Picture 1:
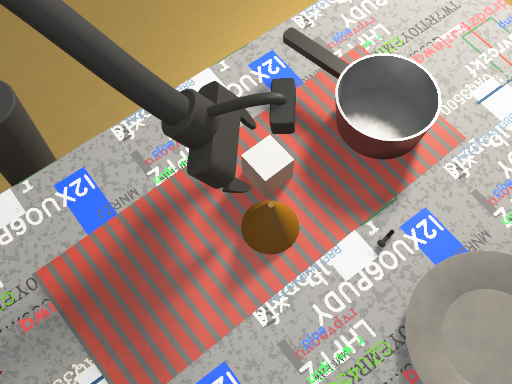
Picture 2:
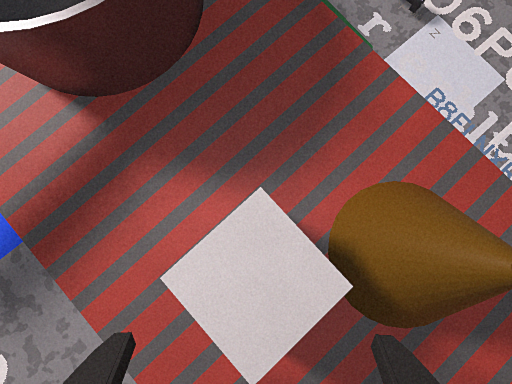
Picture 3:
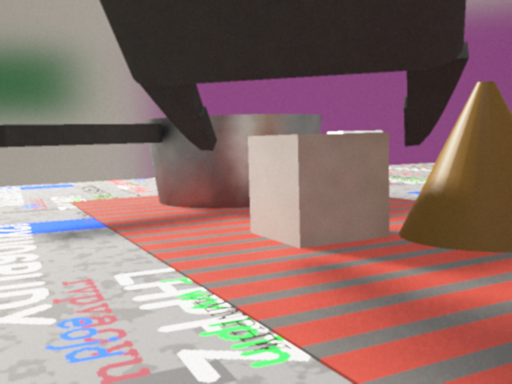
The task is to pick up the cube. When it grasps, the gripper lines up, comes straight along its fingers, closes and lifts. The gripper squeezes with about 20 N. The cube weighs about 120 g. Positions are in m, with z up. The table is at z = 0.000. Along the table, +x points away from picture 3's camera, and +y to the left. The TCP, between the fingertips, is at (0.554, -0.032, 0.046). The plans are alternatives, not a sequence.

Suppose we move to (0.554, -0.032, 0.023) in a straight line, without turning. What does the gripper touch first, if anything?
Nothing

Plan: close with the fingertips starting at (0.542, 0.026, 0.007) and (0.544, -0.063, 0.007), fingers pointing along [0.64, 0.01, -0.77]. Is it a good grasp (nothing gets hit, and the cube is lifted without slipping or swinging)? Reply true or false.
false

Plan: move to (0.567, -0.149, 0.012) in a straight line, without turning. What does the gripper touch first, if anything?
The cube

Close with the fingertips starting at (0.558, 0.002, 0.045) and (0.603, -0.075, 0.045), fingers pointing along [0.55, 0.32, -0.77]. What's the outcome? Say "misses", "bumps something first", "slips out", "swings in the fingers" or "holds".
holds

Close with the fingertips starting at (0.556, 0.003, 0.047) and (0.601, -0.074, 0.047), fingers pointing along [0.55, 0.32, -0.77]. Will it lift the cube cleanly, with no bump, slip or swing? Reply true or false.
true

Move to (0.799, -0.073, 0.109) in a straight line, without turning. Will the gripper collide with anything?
No.

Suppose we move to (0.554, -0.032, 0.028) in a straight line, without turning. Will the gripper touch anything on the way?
No.
